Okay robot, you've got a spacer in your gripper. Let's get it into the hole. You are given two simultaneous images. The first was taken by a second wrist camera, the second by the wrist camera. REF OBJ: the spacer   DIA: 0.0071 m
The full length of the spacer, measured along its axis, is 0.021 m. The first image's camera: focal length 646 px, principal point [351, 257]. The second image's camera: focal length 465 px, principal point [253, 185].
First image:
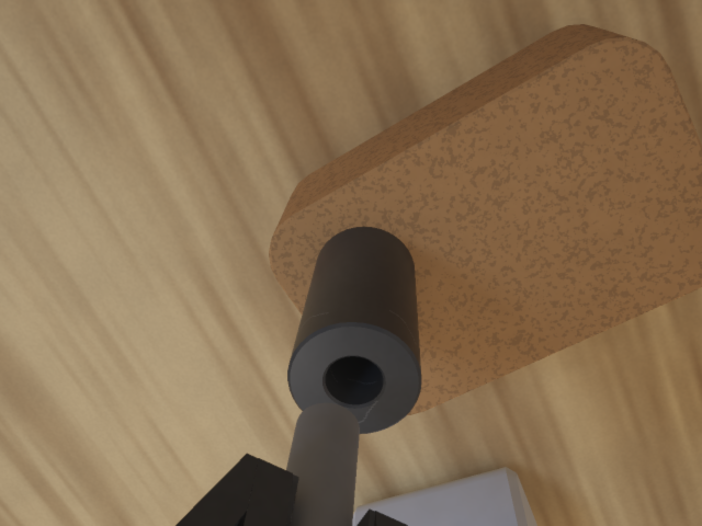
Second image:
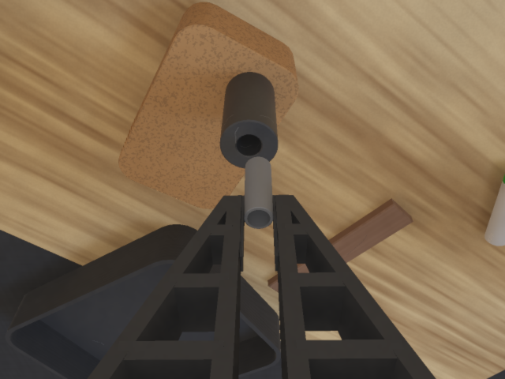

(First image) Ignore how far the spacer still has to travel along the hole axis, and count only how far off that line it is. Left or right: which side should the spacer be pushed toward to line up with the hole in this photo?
right
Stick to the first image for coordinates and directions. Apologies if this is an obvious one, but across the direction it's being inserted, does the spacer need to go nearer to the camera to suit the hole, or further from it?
further
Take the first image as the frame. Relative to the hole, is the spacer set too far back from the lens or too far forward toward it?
Too far forward toward the lens, 1 mm.
